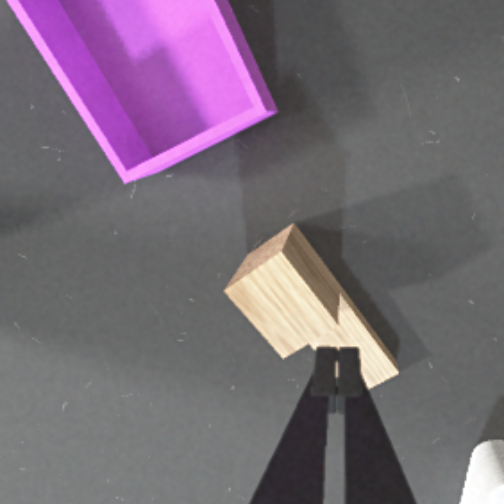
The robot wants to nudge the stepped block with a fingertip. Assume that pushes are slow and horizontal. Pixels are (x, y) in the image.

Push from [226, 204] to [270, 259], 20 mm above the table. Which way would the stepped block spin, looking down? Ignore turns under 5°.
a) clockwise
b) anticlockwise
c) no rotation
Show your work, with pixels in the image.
In the image, it goes mostly down.
The center of mass is at [306, 304].
The push's line passes through the center of mass.
Pushing down, through the center of mass, slides it with almost no turn.
Answer: c
